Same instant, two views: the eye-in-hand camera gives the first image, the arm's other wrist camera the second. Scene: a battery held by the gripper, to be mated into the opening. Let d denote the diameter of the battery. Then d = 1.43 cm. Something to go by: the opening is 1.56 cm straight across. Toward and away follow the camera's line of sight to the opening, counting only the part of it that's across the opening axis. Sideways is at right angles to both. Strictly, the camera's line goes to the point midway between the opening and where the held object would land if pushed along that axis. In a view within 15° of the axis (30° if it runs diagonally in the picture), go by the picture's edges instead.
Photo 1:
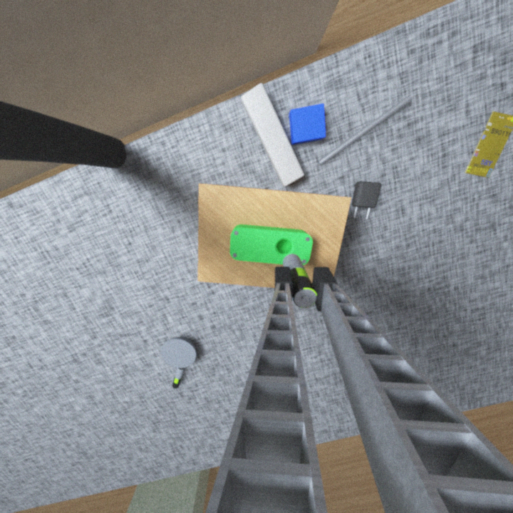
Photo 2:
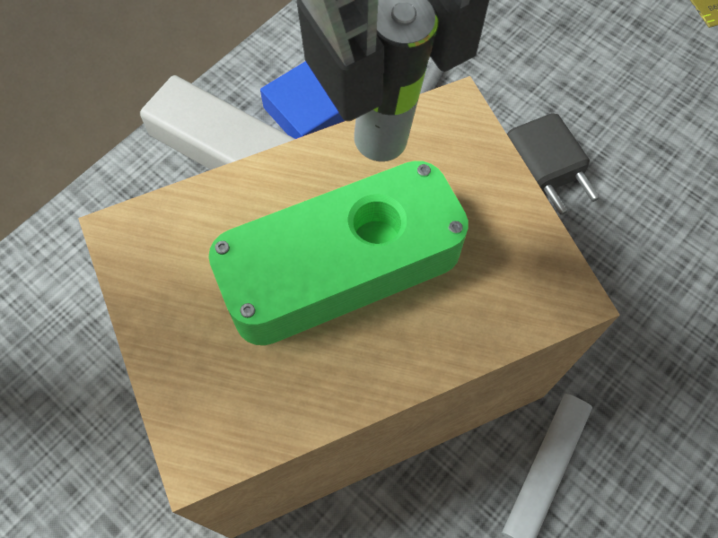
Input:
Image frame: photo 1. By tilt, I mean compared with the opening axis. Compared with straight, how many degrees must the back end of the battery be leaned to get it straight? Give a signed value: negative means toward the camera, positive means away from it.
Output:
-6°

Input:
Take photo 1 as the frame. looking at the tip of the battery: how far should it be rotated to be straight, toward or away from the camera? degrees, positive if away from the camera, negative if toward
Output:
+6°
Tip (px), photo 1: [291, 261]
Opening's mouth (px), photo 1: [284, 247]
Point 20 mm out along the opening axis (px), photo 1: [287, 253]
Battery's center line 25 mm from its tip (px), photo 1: [297, 277]
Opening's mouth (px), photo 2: [377, 219]
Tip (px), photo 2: [380, 138]
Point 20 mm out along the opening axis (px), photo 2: [378, 187]
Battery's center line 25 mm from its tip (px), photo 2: [390, 85]
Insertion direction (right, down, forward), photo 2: [0.00, 0.41, 0.91]
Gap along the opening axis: 45.1 mm
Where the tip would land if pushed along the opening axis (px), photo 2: [376, 218]
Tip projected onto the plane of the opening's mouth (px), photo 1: [284, 246]

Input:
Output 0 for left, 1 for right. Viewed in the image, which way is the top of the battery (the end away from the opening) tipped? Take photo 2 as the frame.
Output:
1

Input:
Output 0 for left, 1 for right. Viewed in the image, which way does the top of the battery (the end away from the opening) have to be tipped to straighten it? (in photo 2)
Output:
0
